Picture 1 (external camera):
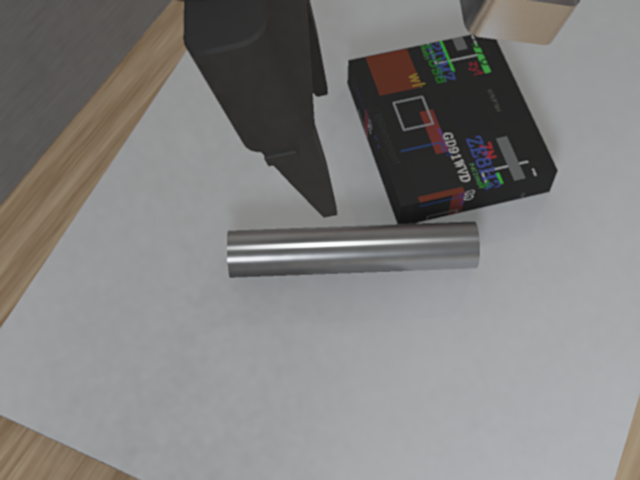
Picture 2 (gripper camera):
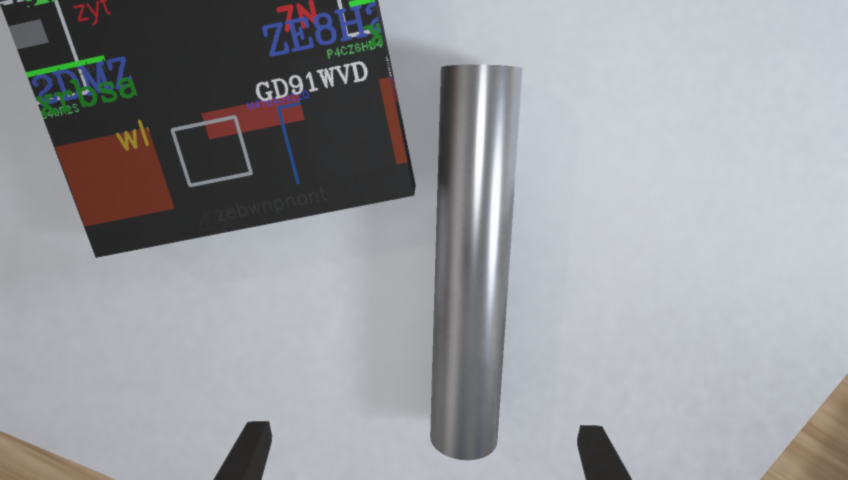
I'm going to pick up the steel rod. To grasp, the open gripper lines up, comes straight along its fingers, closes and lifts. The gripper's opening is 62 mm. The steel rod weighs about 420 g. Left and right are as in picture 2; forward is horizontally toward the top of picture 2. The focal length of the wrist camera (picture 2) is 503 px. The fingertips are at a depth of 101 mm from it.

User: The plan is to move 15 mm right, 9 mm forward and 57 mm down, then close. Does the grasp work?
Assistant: No.
